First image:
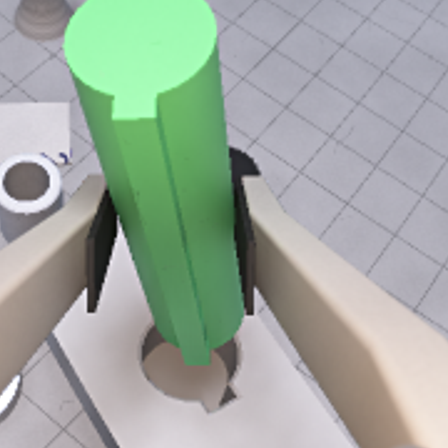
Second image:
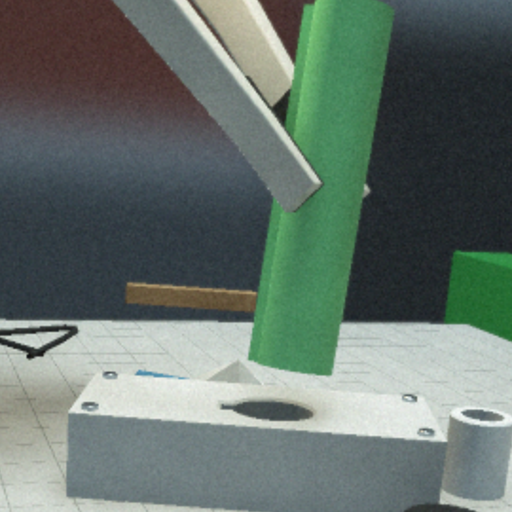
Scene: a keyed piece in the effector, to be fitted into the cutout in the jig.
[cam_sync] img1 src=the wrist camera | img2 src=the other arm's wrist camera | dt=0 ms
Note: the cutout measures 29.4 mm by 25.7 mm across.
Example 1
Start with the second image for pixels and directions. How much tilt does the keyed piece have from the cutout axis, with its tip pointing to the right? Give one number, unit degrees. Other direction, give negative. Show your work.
Tip at (294, 369)
50 mm back along its center line: (321, 205)
If it were straight, that would be at (309, 203)
The difference has a component of 13.0 px to the right
At about 3.37 px/mm, that's 13.0 / 3.37 = 3.9 mm
Its tail end leans asin(3.9 / 50) = 4° that way, so its tip points to the left
So: -4
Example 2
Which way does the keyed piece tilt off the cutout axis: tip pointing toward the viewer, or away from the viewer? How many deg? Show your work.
If it were straight, the keyed piece would be seen about 77° from end-on
It's seen about 86° from end-on
Its tail end leans 86 - 77 = 9° away from the viewer, so its tip points toward the viewer
So: Toward, 9°
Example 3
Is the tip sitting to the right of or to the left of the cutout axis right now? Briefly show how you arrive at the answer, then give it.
Tip at (294, 369), cutout at (273, 408)
Gap along the axis ≈ 14.3 mm
Pushed straight in, it lands at (290, 413)
Its miss has a component of 17.8 px to the right
Scale that way ≈ 3.19 px/mm
Offset = 17.8 / 3.19 = 5.6 mm
So: Right
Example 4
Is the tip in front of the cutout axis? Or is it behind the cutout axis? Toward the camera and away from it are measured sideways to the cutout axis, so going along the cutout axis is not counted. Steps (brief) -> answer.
The second image: tip at (294, 369), cutout at (273, 408)
The first image: tip at (198, 309), cutout at (190, 352)
Let g be the gap along the axis, d the offset away from the second image's camera, and s the offset to the right in the second image
s ≈ 5.6 mm
In the second image it looks 12.7 mm out along the axis: 0.96 g + 0.26 d = 12.7
In the first image it looks -0.6 mm across the axis (right is positive): -0.74 d - 0.67 s = -0.6
Solving: g = 14.4 mm, d = -4.3 mm
So: In front
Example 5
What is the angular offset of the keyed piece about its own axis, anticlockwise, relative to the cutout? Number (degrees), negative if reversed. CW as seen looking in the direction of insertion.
-32
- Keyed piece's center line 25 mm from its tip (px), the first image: (189, 268)
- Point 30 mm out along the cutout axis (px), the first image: (200, 310)
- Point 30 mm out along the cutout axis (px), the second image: (280, 314)
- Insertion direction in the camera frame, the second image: [-0.07, 0.96, 0.28]
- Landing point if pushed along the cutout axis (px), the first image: (193, 329)
